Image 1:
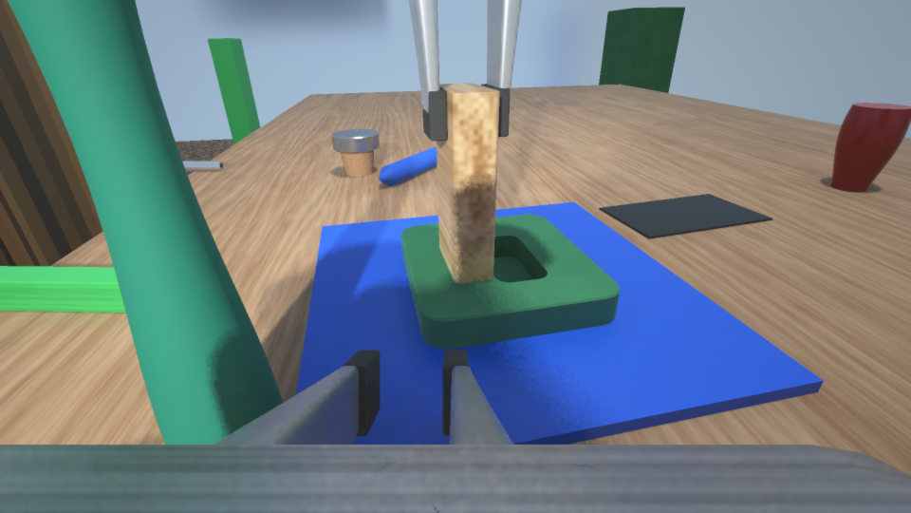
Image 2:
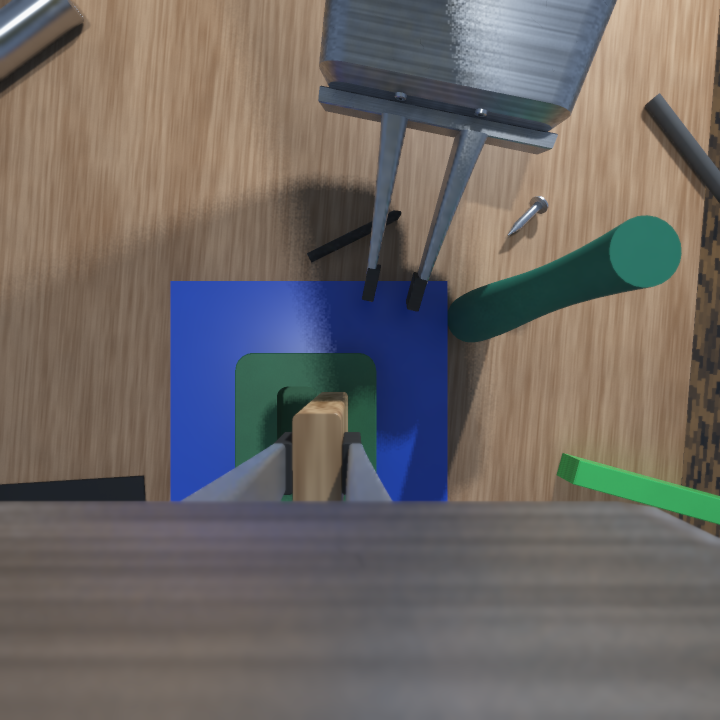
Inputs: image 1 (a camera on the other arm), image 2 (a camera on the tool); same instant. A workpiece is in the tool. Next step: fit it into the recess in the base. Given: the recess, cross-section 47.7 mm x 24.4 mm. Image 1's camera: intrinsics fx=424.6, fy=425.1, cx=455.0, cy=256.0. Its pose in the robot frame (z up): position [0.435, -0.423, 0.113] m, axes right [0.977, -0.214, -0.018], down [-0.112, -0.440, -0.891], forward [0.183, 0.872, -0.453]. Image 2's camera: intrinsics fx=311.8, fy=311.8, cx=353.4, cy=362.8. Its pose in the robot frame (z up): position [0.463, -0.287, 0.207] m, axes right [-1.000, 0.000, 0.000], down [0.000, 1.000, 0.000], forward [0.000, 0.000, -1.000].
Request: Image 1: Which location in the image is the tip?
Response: [464, 261]

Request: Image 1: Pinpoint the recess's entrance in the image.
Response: [508, 256]

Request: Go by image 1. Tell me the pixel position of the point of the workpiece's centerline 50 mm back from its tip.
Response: [464, 155]

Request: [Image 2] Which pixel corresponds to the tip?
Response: [333, 425]

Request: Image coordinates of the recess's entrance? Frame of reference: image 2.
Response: [297, 426]

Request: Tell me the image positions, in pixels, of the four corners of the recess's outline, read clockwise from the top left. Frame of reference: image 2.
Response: [276, 386], [317, 386], [317, 465], [276, 465]

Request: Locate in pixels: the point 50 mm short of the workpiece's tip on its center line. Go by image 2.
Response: [324, 449]

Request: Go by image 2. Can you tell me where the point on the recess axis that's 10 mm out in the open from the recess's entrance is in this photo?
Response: [293, 429]

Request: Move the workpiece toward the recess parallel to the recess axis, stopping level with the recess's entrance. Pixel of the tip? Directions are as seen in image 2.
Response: [333, 425]

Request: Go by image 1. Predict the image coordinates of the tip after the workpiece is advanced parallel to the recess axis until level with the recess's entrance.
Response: [464, 262]

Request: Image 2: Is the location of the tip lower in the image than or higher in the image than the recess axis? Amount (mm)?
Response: higher, 0.4 mm

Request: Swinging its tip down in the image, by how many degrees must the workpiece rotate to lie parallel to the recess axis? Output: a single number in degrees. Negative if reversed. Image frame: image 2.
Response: 0

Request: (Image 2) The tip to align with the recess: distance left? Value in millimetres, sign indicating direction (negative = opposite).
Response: 21.8

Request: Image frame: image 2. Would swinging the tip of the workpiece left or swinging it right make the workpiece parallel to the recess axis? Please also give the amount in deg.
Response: left, 1°

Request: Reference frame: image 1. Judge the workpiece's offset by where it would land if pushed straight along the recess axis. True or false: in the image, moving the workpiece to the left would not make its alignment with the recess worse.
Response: False

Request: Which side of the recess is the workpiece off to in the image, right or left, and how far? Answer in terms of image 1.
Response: Left, 20.8 mm

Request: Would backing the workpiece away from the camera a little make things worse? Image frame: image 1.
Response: No

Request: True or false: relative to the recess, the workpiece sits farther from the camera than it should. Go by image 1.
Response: False
